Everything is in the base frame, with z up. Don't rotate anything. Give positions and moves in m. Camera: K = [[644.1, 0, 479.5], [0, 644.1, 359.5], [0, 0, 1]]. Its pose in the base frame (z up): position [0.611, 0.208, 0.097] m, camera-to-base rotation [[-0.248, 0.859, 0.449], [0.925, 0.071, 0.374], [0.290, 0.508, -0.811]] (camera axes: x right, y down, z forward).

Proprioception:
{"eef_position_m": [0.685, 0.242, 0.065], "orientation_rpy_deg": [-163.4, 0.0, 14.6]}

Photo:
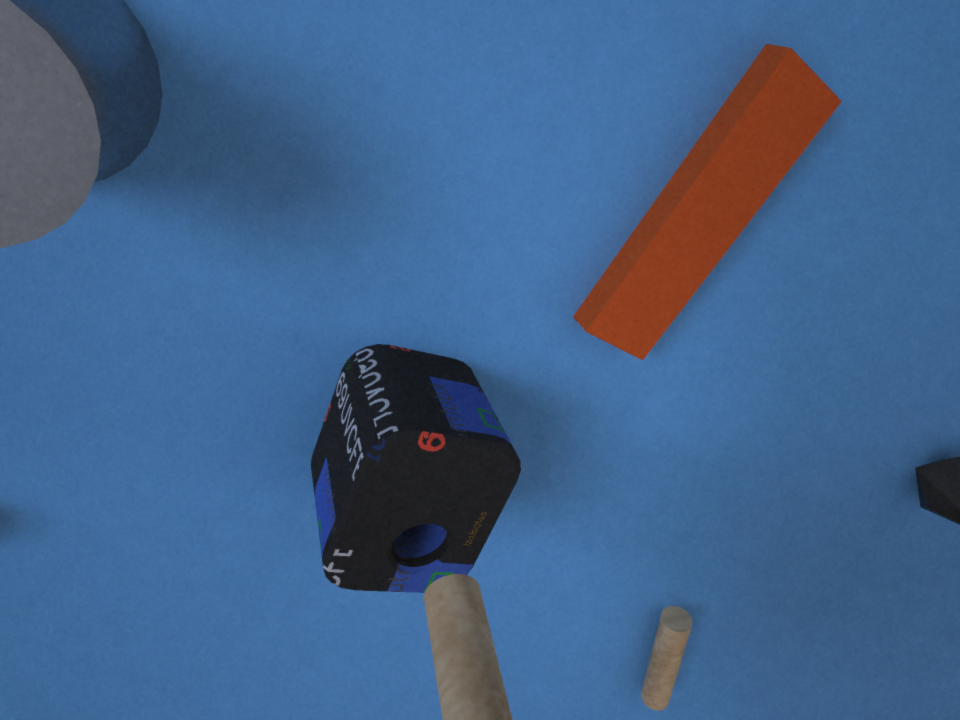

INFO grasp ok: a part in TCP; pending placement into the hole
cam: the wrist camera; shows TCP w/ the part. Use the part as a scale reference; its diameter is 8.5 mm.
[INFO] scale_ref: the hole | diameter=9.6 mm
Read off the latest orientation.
[-163.4, 0.0, 14.6]
